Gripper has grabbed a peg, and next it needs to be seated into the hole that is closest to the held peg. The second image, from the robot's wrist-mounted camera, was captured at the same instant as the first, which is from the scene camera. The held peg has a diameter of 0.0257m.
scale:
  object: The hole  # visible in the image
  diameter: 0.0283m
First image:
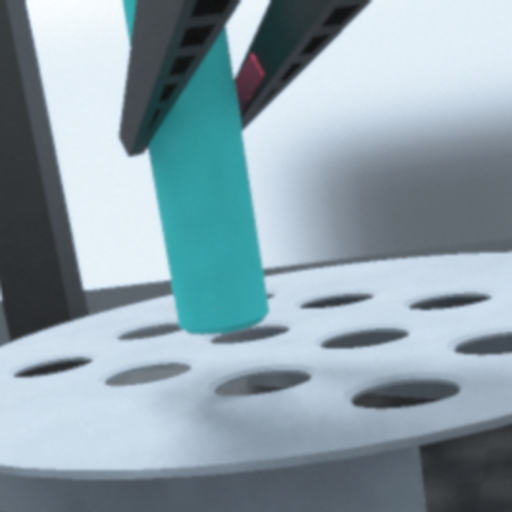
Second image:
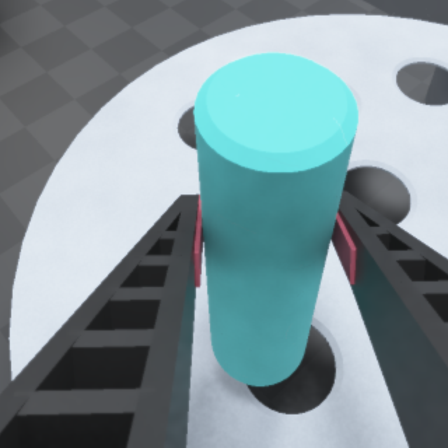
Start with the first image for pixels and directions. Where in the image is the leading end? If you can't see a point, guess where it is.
(225, 325)
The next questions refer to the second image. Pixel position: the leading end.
(258, 339)
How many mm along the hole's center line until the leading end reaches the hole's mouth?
19 mm
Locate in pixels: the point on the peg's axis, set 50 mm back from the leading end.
(265, 243)
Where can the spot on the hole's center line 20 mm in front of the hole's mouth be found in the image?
(293, 334)
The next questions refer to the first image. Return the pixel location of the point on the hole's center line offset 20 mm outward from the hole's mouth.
(251, 312)
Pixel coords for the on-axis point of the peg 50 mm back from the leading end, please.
(195, 143)
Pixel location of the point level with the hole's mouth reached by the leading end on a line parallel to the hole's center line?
(235, 388)
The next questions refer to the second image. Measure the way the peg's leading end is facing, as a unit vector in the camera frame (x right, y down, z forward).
[0.01, 0.69, 0.73]
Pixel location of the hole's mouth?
(288, 361)
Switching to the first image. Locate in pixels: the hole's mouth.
(262, 379)
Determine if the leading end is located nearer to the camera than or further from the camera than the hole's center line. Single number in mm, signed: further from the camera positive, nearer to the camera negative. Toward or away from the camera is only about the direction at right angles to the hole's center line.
-6
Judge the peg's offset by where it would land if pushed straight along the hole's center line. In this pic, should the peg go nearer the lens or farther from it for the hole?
Farther
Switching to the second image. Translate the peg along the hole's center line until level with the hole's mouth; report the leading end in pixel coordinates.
(256, 364)
